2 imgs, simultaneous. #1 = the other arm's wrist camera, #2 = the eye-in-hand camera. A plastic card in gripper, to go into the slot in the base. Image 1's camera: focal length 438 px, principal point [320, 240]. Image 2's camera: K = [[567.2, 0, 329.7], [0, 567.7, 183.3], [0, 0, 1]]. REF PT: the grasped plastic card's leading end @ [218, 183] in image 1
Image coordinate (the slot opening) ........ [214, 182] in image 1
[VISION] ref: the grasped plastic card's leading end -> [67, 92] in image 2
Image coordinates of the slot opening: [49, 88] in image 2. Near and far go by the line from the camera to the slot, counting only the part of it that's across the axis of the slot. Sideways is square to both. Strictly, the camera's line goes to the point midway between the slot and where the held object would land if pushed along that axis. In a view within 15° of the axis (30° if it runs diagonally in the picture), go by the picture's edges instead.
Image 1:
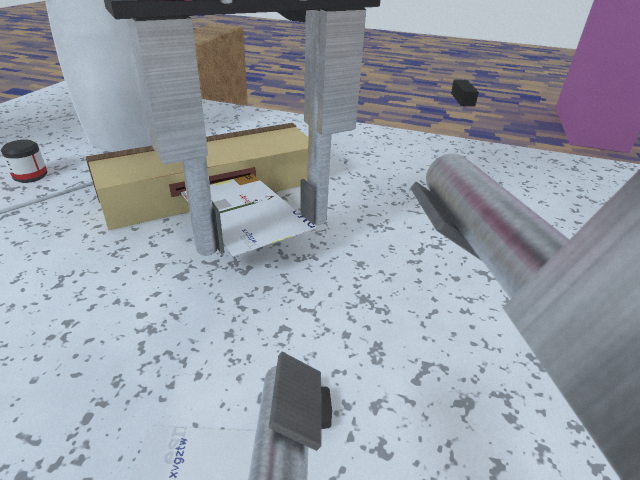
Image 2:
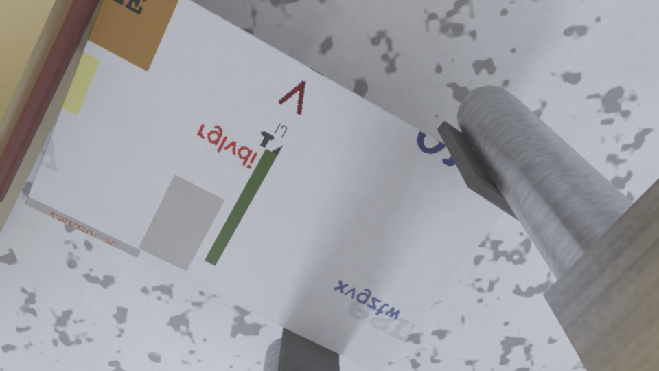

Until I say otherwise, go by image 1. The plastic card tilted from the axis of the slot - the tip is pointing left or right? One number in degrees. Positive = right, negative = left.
-5
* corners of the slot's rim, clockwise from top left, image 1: [177, 188], [250, 173], [250, 175], [177, 191]
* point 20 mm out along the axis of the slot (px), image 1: [224, 194]
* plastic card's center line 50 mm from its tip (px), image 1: [249, 214]
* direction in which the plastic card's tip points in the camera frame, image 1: [-0.55, -0.48, 0.68]
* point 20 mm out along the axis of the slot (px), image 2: [144, 143]
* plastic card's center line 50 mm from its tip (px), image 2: [298, 211]
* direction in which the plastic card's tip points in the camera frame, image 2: [-0.87, -0.46, -0.17]
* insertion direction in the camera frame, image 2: [-0.83, -0.51, -0.23]
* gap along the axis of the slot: 3 mm
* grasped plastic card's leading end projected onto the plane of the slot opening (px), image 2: [51, 82]
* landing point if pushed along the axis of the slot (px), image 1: [216, 181]
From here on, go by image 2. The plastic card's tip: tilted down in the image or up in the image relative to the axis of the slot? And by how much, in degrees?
down, 3 deg
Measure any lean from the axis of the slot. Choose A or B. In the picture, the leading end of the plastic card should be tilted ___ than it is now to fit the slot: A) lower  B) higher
B
